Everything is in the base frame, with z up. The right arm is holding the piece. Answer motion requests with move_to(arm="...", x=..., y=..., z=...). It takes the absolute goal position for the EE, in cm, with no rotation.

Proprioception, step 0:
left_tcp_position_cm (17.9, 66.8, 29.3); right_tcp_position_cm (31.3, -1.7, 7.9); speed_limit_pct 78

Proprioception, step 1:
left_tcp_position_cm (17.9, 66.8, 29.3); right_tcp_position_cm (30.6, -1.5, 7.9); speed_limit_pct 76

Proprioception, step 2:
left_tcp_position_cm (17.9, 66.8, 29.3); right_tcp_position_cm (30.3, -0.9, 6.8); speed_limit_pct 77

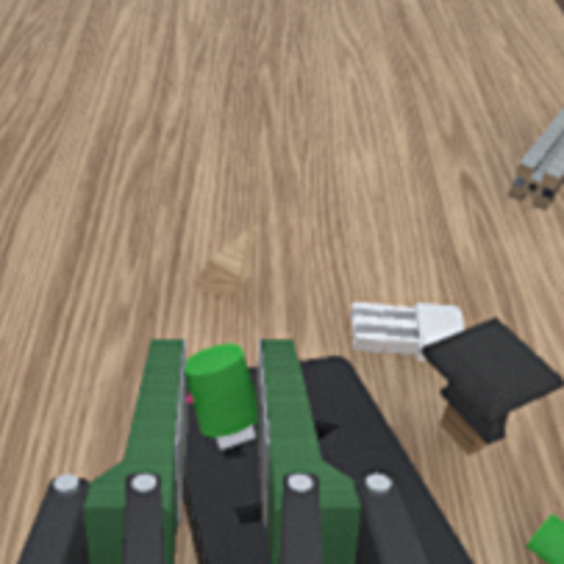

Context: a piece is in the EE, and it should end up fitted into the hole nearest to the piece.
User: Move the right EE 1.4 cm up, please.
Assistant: move_to(arm="right", x=30.3, y=-0.9, z=8.2)
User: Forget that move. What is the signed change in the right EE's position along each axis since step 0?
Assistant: (-1.0, 0.8, -1.1)
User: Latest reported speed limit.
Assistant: 77%
